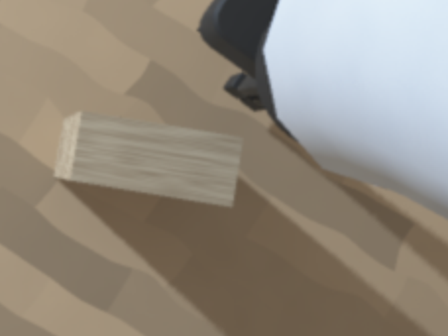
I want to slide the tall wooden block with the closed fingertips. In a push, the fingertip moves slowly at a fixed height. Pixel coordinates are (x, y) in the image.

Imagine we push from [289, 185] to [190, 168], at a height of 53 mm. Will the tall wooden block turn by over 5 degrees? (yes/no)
no
